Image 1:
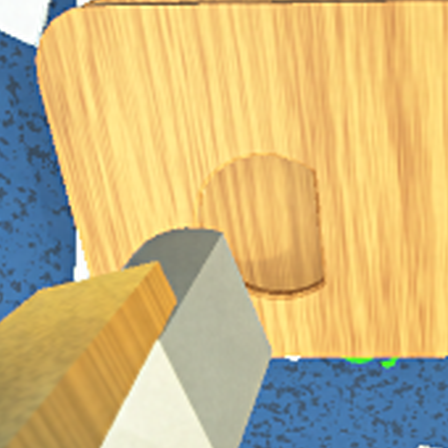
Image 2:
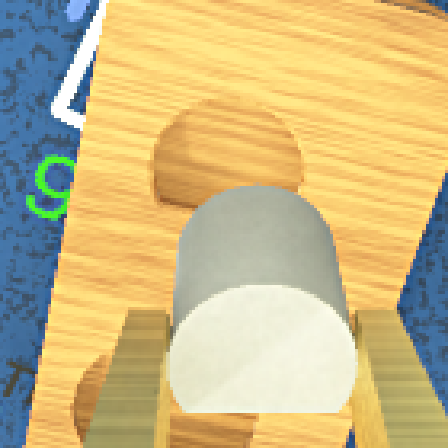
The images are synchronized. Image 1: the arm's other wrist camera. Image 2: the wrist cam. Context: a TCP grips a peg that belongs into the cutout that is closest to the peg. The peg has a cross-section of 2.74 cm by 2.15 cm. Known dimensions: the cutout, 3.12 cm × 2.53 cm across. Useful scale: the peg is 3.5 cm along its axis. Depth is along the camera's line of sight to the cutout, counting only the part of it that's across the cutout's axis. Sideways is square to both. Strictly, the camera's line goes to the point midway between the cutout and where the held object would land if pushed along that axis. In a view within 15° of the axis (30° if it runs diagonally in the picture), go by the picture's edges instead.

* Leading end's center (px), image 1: (205, 304)
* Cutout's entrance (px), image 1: (271, 230)
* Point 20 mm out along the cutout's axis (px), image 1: (252, 270)
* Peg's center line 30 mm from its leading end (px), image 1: (151, 404)
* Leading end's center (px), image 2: (256, 258)
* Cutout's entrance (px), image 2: (227, 174)
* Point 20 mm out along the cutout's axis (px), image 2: (228, 214)
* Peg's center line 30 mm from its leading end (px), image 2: (261, 350)
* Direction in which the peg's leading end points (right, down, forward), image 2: [0.00, -0.50, 0.87]
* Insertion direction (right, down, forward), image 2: [0.00, -0.50, 0.87]
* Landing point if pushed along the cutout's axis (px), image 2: (250, 166)
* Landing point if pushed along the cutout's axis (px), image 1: (255, 211)

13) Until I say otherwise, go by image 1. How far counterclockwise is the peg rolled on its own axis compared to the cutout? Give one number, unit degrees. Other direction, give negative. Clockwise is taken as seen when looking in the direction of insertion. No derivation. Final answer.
+14

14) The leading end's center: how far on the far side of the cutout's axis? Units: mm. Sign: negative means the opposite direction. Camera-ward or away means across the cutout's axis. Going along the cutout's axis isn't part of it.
-2.1

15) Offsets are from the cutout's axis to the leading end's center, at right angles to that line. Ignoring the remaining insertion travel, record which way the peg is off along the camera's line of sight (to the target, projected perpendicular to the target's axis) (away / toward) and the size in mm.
Toward, 2.1 mm

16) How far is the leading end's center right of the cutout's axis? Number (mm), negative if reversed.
-4.6

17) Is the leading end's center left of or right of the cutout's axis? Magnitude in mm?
Left, 4.6 mm

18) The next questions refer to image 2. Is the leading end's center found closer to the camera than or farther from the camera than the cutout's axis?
Closer
